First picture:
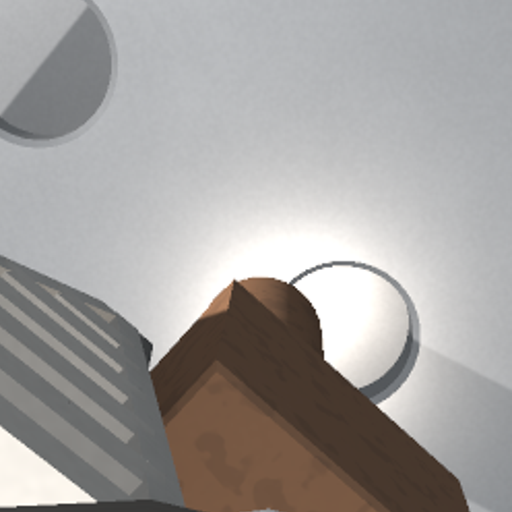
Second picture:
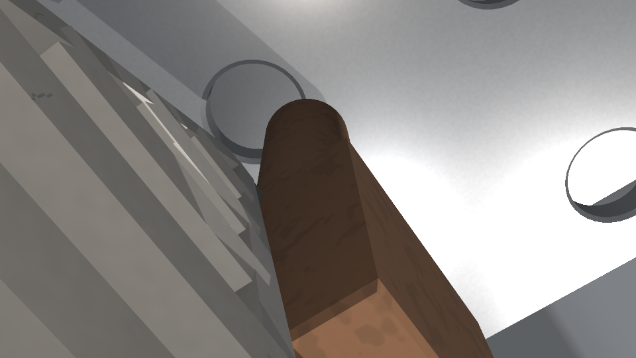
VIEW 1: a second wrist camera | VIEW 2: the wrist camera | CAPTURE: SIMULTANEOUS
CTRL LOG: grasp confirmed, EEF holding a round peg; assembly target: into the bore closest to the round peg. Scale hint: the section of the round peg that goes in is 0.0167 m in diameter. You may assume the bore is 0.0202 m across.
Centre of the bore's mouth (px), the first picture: [341, 338]
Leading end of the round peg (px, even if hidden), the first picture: [261, 334]
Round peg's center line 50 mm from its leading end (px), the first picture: [249, 457]
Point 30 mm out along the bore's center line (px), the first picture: [355, 406]
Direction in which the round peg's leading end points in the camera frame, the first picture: [0.04, -0.33, 0.94]
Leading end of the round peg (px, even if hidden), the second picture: [306, 136]
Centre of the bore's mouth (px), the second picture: [254, 113]
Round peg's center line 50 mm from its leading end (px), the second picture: [311, 262]
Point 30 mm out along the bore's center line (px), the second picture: [239, 164]
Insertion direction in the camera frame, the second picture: [-0.02, -0.37, 0.93]
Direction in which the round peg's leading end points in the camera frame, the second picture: [-0.03, -0.39, 0.92]
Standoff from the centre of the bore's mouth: 3 mm
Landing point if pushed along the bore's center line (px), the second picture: [306, 132]
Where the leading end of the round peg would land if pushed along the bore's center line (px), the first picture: [261, 328]
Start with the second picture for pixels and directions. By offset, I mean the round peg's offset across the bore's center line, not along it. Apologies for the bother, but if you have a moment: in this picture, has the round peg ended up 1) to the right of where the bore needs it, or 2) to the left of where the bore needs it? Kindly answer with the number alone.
1
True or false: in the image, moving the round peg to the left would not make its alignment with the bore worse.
True
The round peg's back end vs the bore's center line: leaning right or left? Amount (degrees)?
Right, 0.8 deg
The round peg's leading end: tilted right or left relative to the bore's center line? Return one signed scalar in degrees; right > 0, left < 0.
-0.8
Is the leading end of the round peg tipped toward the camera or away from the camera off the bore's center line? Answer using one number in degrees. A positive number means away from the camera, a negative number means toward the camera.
-1.0
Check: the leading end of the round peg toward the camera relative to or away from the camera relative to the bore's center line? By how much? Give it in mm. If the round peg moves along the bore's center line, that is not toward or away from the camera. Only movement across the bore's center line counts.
Away, 2 mm
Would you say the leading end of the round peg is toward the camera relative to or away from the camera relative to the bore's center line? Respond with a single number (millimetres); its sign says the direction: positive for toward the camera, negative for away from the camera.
-2
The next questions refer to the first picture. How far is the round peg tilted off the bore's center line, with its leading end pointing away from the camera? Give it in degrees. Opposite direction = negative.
+1.0
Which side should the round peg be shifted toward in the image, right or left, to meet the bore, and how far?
Right, 11 mm
